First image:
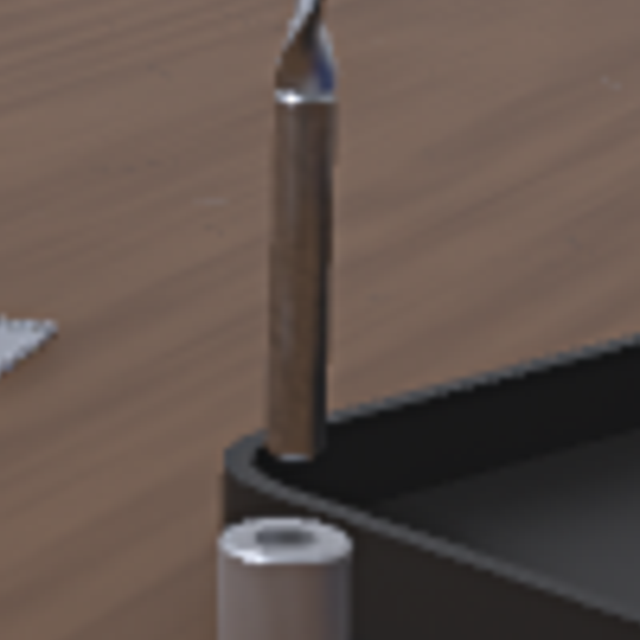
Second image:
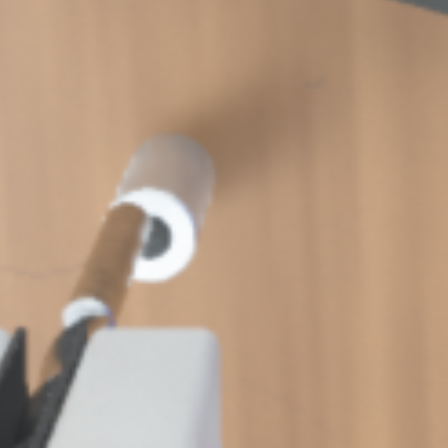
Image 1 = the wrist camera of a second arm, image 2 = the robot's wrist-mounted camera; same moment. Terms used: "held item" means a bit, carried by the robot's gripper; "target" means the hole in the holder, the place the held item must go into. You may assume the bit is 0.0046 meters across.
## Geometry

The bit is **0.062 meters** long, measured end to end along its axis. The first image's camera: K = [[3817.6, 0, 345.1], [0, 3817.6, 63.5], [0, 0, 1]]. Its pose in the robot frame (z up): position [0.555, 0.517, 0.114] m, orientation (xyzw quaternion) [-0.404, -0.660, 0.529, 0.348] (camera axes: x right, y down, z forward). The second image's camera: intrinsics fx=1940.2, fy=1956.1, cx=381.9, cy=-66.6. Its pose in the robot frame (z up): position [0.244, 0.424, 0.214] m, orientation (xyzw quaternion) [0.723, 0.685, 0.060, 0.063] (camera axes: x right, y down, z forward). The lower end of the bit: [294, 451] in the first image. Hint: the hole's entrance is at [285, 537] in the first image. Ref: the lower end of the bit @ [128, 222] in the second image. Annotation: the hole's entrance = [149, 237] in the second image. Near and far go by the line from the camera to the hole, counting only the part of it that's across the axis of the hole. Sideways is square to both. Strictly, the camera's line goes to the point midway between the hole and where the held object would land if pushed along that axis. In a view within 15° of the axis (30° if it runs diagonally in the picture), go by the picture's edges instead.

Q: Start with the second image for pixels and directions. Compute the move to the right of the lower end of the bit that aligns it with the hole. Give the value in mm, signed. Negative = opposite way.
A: 2.5
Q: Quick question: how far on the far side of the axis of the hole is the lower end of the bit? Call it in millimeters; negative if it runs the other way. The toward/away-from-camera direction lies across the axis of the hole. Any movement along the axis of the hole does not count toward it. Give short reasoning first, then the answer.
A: The second image: leading end at [128, 222], hole at [149, 237]
The first image: leading end at [294, 451], hole at [285, 537]
Let g be the gap along the axis, d the offset away from the second image's camera, and s the offset to the right in the second image
s ≈ -2.5 mm
In the second image it looks -0.7 mm out along the axis: 0.34 g + 0.94 d + 0.02 s = -0.7
In the first image it looks 6.6 mm out along the axis: 0.95 g - 0.2 d - 0.25 s = 6.6
Solving: g = 5.7 mm, d = -2.8 mm
=> -2.8
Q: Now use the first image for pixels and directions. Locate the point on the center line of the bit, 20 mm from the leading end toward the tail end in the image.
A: [302, 195]
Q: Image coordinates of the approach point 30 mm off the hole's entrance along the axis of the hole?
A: [296, 149]
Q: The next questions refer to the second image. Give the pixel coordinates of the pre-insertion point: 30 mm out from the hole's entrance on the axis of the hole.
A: [109, 348]
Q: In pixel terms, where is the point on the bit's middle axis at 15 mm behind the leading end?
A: [107, 274]
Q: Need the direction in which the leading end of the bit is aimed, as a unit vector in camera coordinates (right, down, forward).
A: [0.00, -0.17, 0.98]
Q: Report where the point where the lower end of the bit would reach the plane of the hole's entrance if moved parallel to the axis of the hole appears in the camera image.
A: [135, 204]
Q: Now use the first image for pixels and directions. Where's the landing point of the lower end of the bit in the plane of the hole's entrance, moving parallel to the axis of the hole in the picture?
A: [292, 522]
